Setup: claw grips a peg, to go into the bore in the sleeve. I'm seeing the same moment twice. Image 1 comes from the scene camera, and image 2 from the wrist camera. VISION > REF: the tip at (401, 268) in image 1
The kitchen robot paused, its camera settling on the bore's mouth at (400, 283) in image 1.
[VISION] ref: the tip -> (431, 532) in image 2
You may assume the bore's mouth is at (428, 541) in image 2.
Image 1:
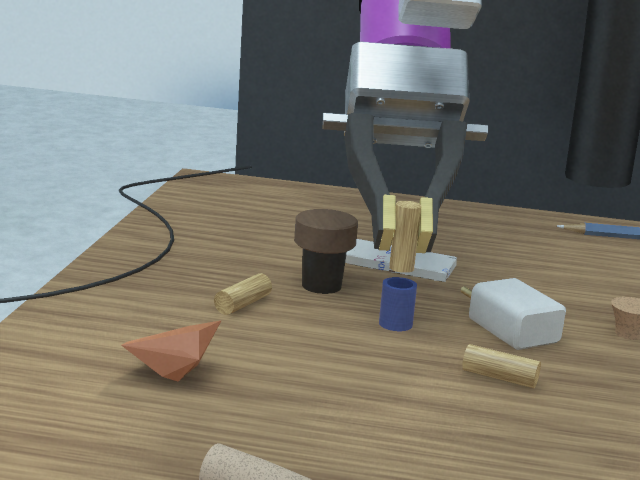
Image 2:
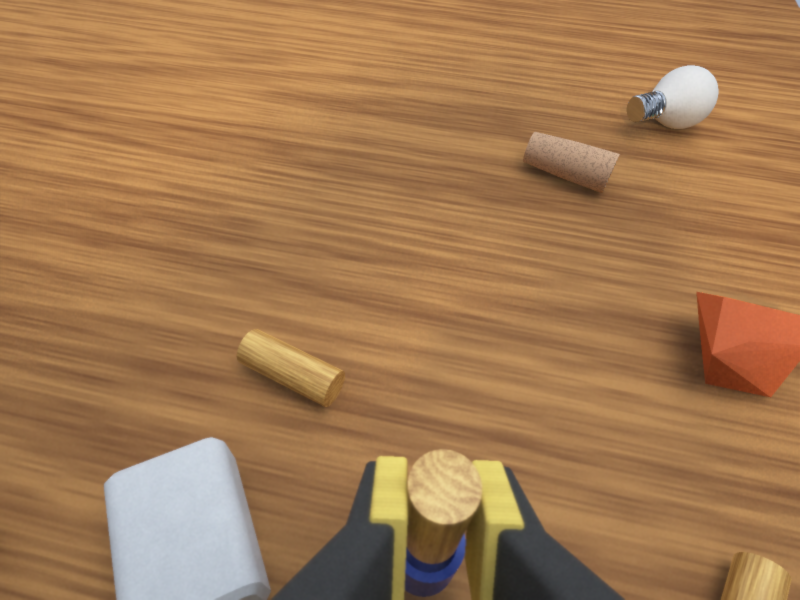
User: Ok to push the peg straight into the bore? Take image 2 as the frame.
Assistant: Yes. It's lined up and straight, so slide it straight in.
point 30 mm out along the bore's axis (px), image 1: (405, 233)
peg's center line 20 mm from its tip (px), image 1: (405, 234)
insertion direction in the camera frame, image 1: [-0.07, 0.94, 0.33]
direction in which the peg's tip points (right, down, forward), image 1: [-0.08, 0.94, 0.33]
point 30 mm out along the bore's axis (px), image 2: (438, 509)
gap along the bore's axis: 9.2 mm
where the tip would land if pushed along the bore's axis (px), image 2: (428, 541)
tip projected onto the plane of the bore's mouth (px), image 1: (400, 283)
